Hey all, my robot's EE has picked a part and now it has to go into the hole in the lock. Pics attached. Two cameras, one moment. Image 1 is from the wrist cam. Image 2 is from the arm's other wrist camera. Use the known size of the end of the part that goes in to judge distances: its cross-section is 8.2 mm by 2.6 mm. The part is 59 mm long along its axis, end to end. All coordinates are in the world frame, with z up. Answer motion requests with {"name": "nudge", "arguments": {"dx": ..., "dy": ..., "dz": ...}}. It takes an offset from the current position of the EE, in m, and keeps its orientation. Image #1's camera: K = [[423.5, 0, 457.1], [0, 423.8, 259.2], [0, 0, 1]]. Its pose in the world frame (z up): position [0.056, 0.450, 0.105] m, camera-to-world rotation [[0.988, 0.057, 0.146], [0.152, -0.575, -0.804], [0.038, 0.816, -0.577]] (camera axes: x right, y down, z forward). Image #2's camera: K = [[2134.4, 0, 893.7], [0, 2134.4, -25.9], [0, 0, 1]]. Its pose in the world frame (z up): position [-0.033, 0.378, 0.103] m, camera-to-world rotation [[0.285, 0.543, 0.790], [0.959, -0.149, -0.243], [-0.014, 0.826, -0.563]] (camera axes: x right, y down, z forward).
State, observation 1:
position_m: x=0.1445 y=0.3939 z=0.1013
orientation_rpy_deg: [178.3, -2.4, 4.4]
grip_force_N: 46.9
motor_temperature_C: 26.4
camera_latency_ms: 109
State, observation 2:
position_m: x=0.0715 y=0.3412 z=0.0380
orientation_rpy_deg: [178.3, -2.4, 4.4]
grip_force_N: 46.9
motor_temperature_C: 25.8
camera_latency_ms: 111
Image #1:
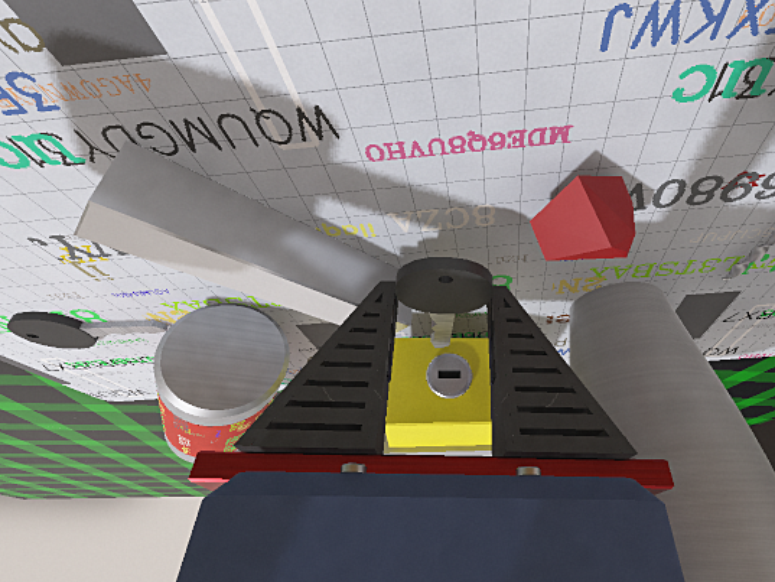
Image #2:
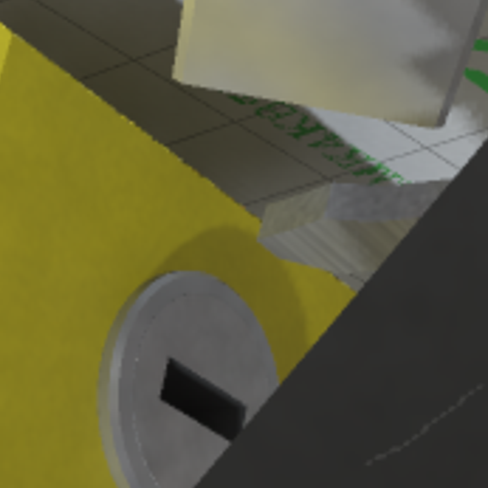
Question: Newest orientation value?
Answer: [178.3, -2.4, 4.4]
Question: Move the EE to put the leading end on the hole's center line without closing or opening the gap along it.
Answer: {"name": "nudge", "arguments": {"dx": 0.0045, "dy": 0.0003, "dz": 0.0092}}
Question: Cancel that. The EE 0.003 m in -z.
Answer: {"name": "nudge", "arguments": {"dx": 0.0000, "dy": 0.0000, "dz": -0.0030}}
